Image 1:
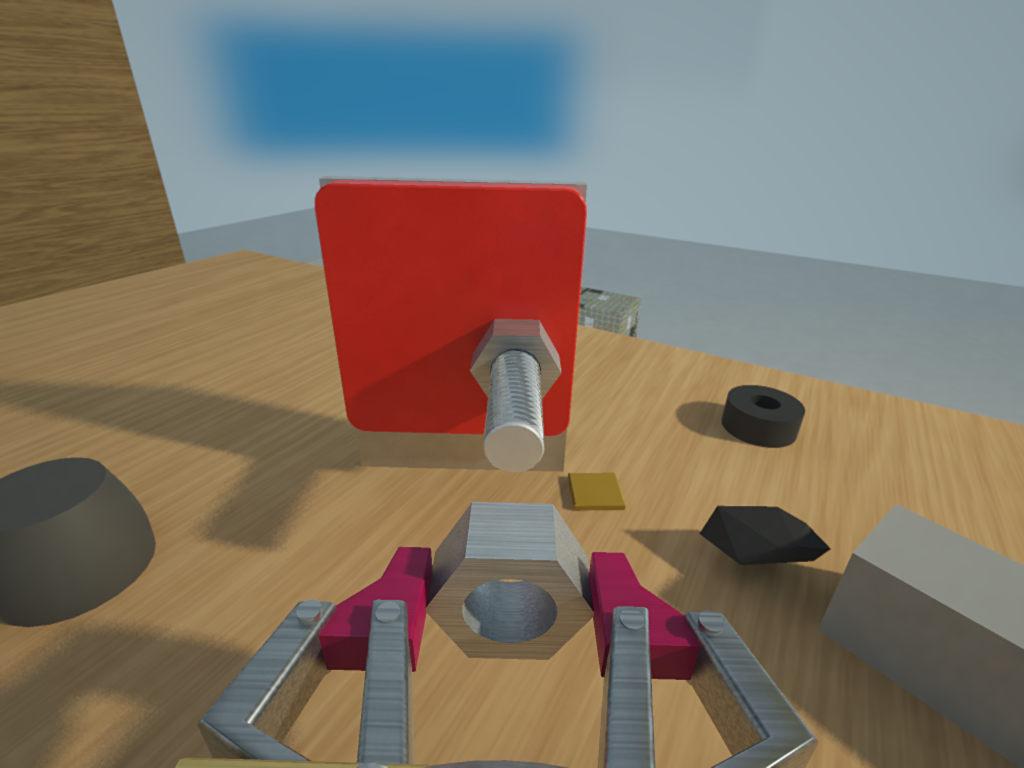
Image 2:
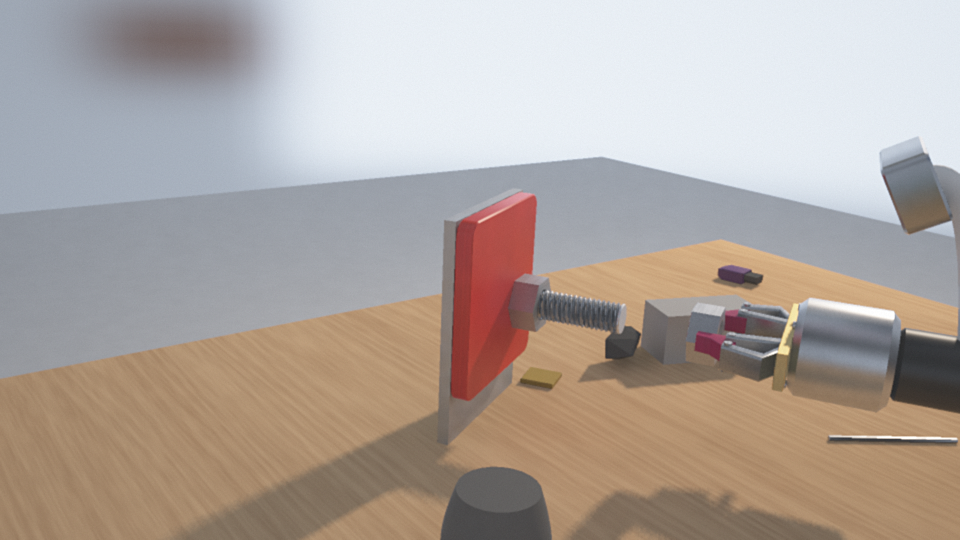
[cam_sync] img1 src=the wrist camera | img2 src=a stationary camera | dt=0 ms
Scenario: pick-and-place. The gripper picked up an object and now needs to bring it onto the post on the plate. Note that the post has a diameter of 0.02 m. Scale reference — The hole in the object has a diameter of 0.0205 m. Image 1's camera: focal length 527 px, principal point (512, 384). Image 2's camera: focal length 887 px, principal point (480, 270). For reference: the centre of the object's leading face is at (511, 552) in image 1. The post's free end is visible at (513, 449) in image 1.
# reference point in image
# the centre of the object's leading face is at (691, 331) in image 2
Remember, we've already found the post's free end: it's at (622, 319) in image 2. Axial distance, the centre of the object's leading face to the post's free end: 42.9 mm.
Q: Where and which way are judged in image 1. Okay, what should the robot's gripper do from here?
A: It's lined up and straight, so push it straight on.
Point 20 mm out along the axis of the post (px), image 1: (512, 491)
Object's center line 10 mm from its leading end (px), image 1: (510, 585)
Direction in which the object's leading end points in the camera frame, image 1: [0.02, -0.48, 0.88]
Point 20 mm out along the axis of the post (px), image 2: (654, 324)
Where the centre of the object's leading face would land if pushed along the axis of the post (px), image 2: (622, 319)
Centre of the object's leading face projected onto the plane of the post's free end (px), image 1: (513, 449)
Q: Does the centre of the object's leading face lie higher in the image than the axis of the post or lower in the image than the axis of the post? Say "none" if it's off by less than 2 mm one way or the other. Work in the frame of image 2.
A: none
